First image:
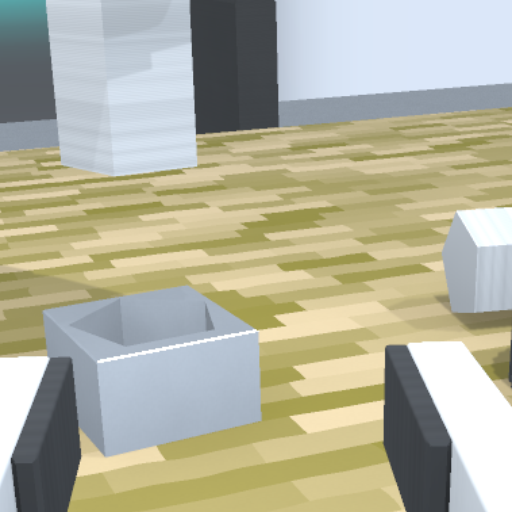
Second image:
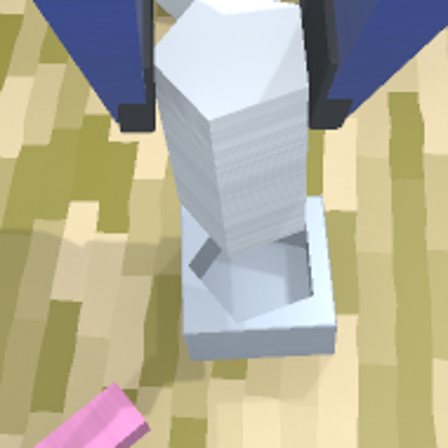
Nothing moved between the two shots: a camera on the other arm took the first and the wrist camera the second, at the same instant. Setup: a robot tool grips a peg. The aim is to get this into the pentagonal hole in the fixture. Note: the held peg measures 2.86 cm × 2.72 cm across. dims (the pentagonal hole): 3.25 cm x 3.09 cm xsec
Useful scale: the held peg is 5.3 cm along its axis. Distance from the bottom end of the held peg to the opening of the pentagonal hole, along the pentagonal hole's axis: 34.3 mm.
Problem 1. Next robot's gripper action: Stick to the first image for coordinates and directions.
It's lined up and straight, so push it straight in.
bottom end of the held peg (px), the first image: (134, 161)
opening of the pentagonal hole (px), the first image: (146, 319)
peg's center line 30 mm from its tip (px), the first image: (124, 8)
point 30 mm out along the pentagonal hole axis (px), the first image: (137, 182)
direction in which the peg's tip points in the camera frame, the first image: [0.02, 0.92, 0.39]
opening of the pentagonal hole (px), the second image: (255, 261)
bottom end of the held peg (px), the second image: (246, 197)
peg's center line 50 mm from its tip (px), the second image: (233, 60)
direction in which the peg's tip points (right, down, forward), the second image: [0.11, 0.53, 0.84]
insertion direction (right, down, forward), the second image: [0.11, 0.53, 0.84]
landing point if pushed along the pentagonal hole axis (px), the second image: (252, 261)
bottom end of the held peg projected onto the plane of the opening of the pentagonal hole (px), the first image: (146, 318)

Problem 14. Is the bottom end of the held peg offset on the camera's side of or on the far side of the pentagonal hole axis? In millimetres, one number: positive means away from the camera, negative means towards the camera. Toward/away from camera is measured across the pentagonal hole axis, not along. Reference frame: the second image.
0.0

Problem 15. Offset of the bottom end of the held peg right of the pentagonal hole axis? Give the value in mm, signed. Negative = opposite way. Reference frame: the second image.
-0.5
